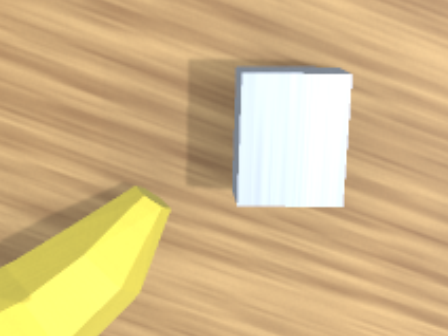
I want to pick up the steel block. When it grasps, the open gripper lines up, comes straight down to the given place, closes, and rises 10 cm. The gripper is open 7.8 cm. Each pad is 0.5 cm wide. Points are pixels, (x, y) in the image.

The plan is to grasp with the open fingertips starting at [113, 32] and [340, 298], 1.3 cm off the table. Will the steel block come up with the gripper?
No
